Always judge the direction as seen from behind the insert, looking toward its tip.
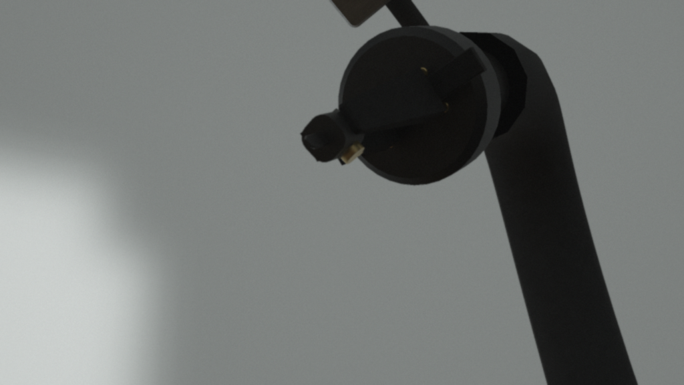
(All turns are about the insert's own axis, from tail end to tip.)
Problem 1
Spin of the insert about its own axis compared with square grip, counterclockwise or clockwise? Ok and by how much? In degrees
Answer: Clockwise, 13°
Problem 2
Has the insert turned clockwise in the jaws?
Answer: Yes
